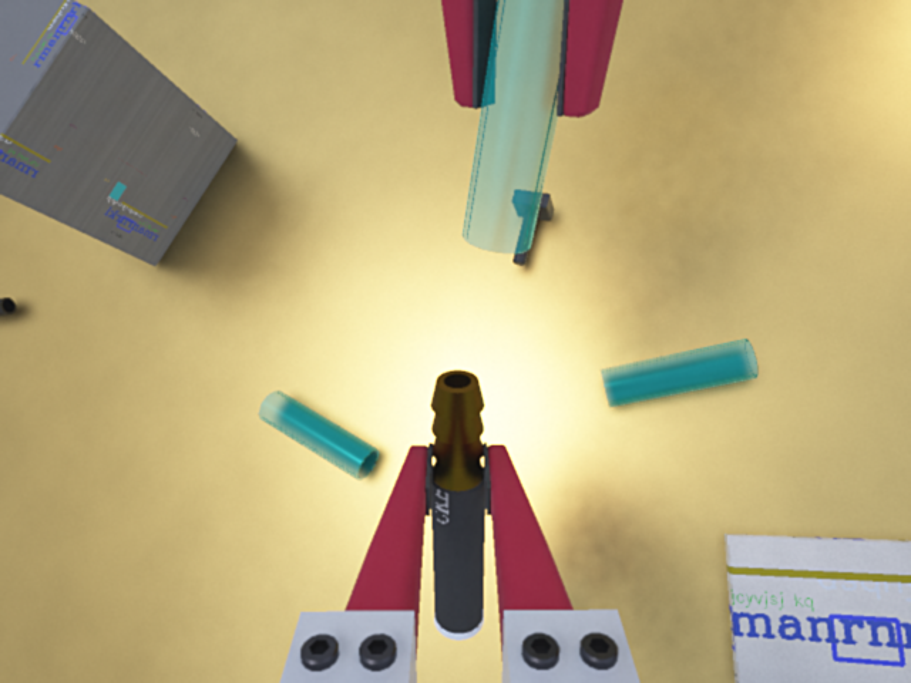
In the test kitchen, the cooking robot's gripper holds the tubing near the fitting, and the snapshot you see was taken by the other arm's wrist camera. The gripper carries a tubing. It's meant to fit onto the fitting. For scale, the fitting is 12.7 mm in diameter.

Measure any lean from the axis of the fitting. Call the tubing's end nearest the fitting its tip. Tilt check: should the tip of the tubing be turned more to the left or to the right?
right

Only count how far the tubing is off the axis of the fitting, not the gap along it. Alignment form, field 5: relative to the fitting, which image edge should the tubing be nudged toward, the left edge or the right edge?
Left edge

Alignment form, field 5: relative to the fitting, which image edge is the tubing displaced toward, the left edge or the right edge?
Right edge

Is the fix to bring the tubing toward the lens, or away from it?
Toward the lens, 12.3 mm.

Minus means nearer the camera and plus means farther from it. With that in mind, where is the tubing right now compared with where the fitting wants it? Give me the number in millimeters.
+12.3 mm

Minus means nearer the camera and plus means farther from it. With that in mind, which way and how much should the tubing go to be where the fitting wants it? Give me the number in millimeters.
-12.3 mm
